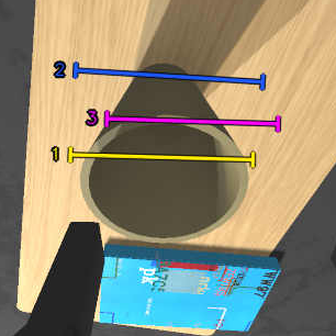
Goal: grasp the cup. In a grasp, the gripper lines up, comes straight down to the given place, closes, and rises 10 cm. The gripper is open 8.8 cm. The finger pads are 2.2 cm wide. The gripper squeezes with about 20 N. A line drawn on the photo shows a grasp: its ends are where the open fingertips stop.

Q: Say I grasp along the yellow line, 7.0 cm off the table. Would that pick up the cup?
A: Yes.
